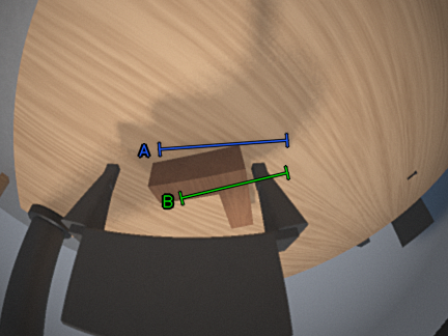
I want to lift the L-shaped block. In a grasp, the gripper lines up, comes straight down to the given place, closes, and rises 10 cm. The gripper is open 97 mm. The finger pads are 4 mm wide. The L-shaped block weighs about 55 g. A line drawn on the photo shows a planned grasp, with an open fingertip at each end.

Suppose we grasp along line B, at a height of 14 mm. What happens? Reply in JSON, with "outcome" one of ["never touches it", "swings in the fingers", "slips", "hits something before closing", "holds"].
{"outcome": "holds"}
